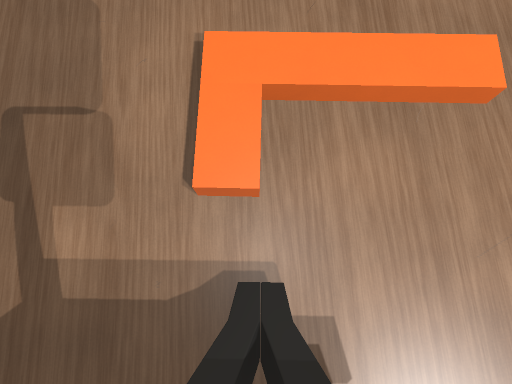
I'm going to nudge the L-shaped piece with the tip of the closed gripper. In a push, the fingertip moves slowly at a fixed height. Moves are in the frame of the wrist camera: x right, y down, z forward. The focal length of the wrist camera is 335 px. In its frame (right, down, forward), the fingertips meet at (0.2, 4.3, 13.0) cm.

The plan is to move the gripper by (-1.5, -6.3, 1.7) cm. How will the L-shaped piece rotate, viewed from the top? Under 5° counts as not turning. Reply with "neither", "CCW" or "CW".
CW
